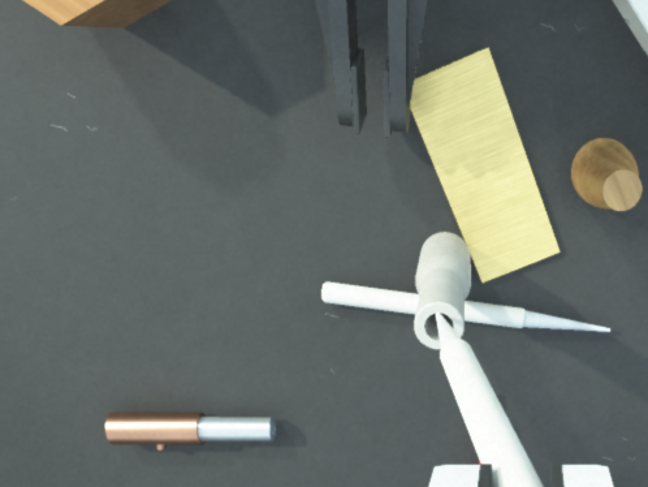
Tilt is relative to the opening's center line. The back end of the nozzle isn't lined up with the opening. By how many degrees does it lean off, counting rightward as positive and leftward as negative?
+9°
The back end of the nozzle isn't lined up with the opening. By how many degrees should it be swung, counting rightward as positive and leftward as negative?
-9°
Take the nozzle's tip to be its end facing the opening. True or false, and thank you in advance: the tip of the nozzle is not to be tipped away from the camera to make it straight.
True
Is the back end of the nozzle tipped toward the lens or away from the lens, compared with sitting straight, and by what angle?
Toward the lens, 4°
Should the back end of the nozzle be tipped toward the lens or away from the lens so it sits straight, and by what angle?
Away from the lens, 4°
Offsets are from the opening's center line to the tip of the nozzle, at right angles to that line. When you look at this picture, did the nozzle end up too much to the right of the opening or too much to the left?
left
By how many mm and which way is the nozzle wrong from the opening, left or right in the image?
1 mm left
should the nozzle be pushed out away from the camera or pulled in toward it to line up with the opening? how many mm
pushed out away from the camera, 5 mm
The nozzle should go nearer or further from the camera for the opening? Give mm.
Further, 5 mm.
